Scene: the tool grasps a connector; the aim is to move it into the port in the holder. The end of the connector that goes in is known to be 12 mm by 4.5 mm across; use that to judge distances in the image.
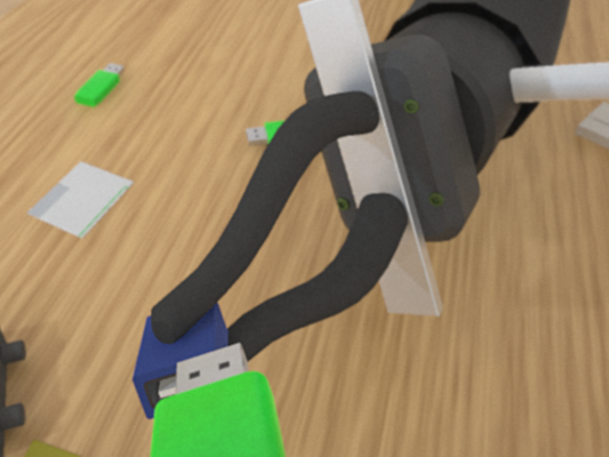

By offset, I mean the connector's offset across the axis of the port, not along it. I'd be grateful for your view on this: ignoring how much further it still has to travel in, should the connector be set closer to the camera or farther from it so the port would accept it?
farther

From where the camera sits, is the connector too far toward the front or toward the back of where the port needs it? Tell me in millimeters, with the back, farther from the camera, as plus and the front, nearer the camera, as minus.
-12.1 mm

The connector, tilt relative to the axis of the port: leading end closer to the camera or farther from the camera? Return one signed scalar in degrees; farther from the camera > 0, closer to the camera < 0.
2

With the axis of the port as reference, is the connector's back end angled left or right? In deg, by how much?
2° right

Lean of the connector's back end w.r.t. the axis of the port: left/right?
Right

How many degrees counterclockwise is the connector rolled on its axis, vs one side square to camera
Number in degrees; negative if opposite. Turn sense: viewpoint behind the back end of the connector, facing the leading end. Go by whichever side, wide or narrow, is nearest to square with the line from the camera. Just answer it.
15

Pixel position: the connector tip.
(212, 363)

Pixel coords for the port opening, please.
(180, 387)

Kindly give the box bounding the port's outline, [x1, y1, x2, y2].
[146, 366, 215, 406]

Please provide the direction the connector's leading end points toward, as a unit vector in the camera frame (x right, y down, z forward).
[-0.04, -0.14, 0.99]

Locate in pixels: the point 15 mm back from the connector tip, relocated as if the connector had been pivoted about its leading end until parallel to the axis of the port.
(211, 419)

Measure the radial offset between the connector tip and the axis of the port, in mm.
13.4
